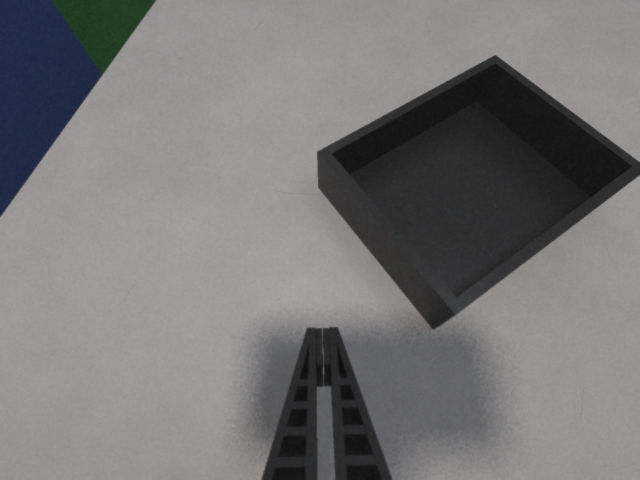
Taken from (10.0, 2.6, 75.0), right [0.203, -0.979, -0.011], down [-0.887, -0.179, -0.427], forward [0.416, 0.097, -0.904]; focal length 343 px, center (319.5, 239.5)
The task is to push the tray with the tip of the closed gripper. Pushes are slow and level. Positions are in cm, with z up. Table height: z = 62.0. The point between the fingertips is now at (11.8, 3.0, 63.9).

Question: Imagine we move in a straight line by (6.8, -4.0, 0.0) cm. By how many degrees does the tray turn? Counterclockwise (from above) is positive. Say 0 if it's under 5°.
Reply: 0
